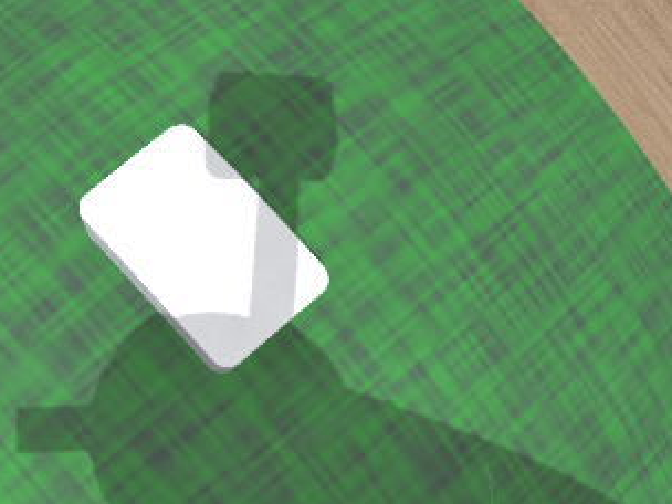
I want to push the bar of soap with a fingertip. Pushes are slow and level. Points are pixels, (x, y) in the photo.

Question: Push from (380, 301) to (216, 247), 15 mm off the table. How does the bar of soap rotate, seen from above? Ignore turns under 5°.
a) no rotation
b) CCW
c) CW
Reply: a
